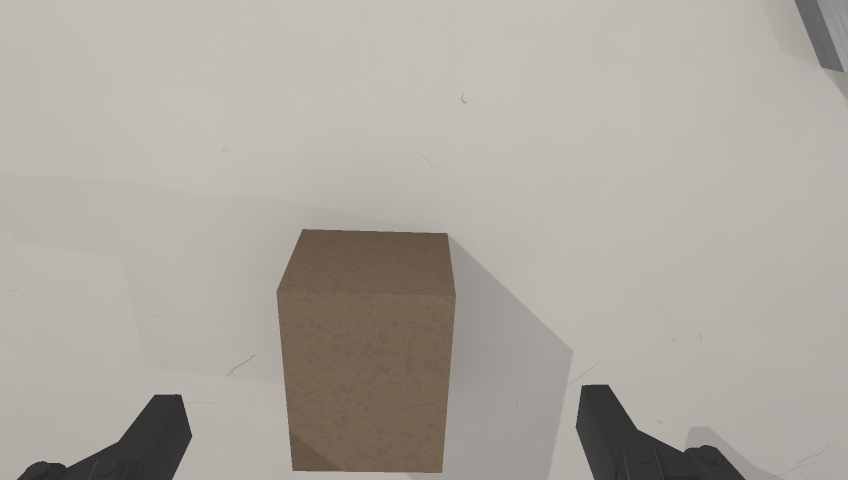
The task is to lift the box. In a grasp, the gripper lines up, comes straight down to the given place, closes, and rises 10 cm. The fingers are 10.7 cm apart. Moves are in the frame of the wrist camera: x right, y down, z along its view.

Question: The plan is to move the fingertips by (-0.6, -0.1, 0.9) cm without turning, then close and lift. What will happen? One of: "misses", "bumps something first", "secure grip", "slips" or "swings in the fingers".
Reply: misses

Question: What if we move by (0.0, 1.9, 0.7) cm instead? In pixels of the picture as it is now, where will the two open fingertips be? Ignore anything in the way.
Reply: (197, 474) and (571, 464)

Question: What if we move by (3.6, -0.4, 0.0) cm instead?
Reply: (319, 399) and (710, 390)

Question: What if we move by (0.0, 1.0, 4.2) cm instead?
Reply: (239, 406) and (544, 398)

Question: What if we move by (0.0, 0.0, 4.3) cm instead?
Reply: (239, 376) and (544, 369)

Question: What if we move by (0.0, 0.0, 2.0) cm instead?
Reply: (214, 395) and (560, 387)

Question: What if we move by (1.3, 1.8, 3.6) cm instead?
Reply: (272, 436) and (587, 428)

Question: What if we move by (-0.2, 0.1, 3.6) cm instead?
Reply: (228, 384) and (544, 377)

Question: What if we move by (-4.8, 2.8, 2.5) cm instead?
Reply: (69, 477) and (406, 469)
